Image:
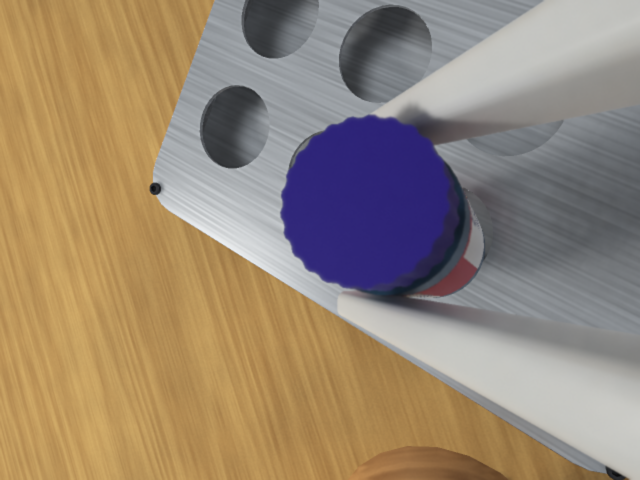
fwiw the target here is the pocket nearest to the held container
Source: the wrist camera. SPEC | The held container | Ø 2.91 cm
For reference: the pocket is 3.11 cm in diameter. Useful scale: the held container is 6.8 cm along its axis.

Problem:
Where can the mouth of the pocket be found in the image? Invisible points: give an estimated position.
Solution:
[440, 232]
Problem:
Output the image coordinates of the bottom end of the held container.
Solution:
[432, 247]
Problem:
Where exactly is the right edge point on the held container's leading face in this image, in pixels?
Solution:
[478, 248]
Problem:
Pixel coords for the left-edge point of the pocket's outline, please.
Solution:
[392, 232]
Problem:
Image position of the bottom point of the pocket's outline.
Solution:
[439, 281]
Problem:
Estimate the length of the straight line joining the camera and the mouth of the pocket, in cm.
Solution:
15.1 cm
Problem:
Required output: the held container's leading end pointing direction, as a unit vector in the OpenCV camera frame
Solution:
[0.40, 0.12, 0.91]
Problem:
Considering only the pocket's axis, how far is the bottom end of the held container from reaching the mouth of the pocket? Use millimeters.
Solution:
Can't tell exactly from nearly end-on: roughly 0 to 15 mm. A side view would help.
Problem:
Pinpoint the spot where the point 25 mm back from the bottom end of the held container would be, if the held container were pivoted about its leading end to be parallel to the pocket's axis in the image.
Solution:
[415, 253]
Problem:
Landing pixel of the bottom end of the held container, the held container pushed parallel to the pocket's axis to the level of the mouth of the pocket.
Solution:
[439, 245]
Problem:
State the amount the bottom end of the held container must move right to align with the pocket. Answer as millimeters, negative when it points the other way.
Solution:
0
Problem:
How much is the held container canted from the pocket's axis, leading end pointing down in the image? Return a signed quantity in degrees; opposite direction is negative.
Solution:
9
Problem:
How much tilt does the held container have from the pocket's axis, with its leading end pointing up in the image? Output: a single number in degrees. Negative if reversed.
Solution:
-9
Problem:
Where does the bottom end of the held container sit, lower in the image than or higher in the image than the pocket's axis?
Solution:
Lower
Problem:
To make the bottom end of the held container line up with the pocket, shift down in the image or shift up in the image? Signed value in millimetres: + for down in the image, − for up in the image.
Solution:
-4
